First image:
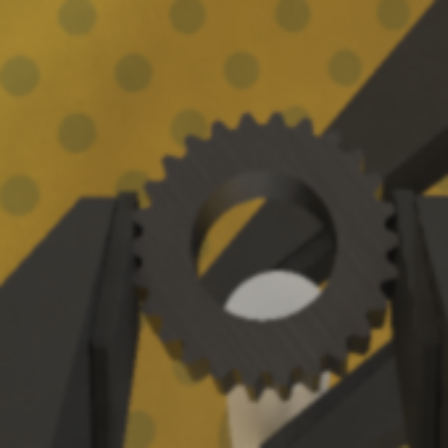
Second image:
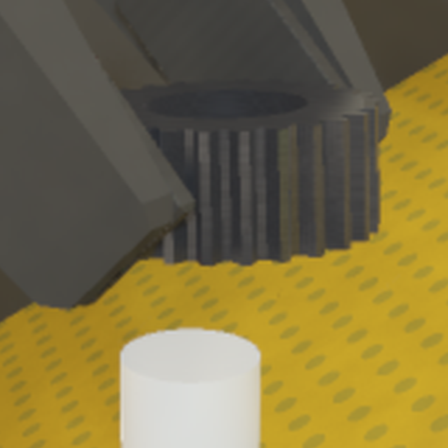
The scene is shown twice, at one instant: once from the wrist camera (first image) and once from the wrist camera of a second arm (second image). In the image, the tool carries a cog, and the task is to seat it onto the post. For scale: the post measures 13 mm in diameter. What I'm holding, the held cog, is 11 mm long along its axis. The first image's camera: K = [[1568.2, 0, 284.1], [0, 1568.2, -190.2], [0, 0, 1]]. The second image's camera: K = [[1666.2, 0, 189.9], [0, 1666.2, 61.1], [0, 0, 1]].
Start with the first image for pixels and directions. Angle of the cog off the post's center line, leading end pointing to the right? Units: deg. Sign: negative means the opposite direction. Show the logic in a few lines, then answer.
Leading end at (267, 267)
10 mm back along its center line: (264, 246)
If it were straight, that would be at (267, 240)
The difference has a component of 3.4 px to the left
At about 9.88 px/mm, that's 3.4 / 9.88 = 0.3 mm
Its tail end leans asin(0.3 / 10) = 2° that way, so its leading end points to the right
=> 2

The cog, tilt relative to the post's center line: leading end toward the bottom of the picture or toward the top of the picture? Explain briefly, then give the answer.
Leading end at (267, 267)
10 mm back along its center line: (264, 246)
If it were straight, that would be at (267, 240)
The difference has a component of 6.1 px toward the bottom of the picture
At about 9.85 px/mm, that's 6.1 / 9.85 = 0.6 mm
Its tail end leans asin(0.6 / 10) = 3° that way, so its leading end points toward the top of the picture
=> up

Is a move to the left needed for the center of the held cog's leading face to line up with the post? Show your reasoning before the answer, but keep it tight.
Leading end at (267, 267), post at (278, 329)
Gap along the axis ≈ 12.9 mm
Pushed straight on, it lands at (267, 298)
Its miss has a component of 11.0 px to the left
Scale that way ≈ 8.84 px/mm
Offset = 11.0 / 8.84 = 1.2 mm
=> no

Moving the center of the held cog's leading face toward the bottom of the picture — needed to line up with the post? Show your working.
Leading end at (267, 267), post at (278, 329)
Gap along the axis ≈ 12.9 mm
Pushed straight on, it lands at (267, 298)
Its miss has a component of 31.2 px toward the top of the picture
Scale that way ≈ 9.02 px/mm
Offset = 31.2 / 9.02 = 3.5 mm
=> yes
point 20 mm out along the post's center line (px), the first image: (279, 282)
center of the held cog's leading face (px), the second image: (229, 225)
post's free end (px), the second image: (190, 355)
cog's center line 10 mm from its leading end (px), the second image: (226, 117)
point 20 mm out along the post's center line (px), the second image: (190, 146)
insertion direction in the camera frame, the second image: [0.00, 0.98, 0.21]
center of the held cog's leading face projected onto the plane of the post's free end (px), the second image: (228, 359)

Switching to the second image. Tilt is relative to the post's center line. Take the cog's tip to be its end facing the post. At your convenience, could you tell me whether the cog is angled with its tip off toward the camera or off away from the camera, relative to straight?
Toward

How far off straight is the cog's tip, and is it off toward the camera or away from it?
4°, toward the camera
